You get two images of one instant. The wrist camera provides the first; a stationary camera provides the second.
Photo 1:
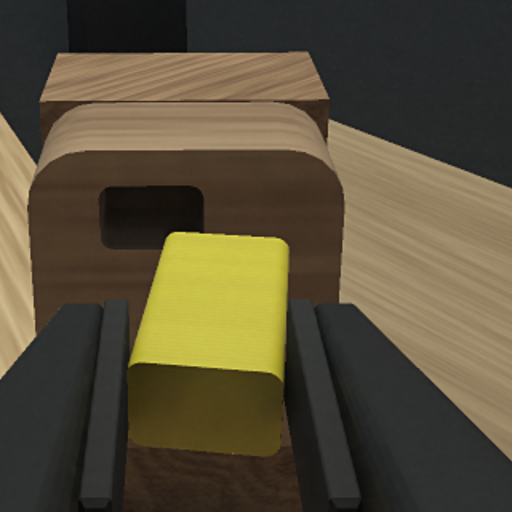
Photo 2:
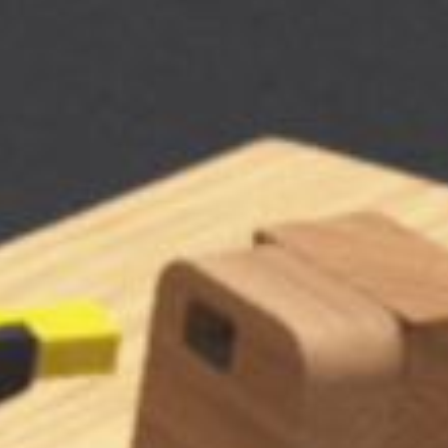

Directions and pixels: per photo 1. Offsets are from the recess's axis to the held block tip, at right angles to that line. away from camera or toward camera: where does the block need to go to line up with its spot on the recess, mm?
away from camera, 8.3 mm

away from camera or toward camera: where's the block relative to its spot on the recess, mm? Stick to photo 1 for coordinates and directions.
toward camera, 8.3 mm

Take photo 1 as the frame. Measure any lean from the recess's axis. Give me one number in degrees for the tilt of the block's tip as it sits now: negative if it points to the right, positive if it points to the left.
-8°

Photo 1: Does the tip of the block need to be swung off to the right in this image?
No.

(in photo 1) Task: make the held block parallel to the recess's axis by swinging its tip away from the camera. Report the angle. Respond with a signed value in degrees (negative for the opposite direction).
0

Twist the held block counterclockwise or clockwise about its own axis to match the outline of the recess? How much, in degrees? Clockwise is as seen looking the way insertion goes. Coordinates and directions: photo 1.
0 deg

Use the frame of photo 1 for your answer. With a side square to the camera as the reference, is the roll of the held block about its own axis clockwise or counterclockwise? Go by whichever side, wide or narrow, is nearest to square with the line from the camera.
Counterclockwise
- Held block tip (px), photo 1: (226, 270)
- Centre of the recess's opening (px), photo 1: (151, 218)
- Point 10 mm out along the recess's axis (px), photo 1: (150, 249)
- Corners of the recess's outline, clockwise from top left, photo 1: (98, 186), (204, 185), (203, 248), (100, 249)
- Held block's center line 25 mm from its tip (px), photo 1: (205, 396)
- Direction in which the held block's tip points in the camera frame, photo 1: [0.13, -0.34, 0.93]
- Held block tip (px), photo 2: (101, 336)
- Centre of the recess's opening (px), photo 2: (208, 335)
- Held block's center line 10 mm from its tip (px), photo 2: (50, 341)
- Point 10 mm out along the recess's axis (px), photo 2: (163, 342)
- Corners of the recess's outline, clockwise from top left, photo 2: (188, 293), (238, 324), (229, 377), (180, 345)
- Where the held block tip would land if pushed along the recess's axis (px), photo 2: (246, 313)
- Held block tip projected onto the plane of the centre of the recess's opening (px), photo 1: (215, 167)
